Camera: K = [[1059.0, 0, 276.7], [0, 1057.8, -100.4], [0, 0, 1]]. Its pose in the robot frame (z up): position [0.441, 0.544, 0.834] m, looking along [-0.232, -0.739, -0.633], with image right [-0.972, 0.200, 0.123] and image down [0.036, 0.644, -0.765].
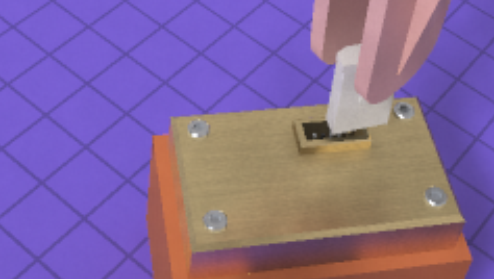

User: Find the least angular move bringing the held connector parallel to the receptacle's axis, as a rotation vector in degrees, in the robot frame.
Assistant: [0, -2, 0]
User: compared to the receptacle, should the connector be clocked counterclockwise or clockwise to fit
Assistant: clockwise
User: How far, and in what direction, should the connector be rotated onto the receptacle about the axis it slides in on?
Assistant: 6 degrees clockwise
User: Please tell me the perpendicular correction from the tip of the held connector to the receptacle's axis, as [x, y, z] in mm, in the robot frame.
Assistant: [5.0, -0.3, 0.0]
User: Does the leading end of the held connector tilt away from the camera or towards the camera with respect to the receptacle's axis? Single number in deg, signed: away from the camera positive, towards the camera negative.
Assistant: +1
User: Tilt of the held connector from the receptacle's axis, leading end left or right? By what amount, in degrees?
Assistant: right, 2°
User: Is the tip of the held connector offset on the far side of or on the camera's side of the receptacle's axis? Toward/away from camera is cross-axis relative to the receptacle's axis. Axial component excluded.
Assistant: far side
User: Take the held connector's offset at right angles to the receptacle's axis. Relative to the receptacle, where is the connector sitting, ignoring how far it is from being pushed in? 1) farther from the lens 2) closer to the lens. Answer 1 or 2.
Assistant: 1
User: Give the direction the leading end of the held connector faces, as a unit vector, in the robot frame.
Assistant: [-0.04, 0.00, -1.00]
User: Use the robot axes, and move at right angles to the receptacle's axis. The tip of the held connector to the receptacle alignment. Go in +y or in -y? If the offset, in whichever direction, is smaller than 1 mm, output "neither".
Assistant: neither
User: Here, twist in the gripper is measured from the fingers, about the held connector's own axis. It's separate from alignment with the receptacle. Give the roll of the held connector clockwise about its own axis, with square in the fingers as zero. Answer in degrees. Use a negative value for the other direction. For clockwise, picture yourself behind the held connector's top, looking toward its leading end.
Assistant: +26
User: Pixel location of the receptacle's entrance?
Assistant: (332, 129)
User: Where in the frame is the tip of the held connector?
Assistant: (356, 121)
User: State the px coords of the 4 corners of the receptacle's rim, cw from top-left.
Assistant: (301, 123), (358, 118), (364, 135), (306, 140)
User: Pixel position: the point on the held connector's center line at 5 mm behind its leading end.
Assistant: (359, 107)
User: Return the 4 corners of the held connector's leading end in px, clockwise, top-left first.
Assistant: (325, 119), (379, 108), (387, 124), (332, 135)
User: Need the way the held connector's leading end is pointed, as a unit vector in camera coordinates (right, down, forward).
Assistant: [-0.09, 0.76, 0.64]
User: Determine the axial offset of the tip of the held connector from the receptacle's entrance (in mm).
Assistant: 2 mm
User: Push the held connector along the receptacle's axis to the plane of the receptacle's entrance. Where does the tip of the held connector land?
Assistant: (354, 128)
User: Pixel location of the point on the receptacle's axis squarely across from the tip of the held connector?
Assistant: (334, 122)
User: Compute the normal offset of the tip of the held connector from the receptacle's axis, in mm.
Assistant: 5 mm
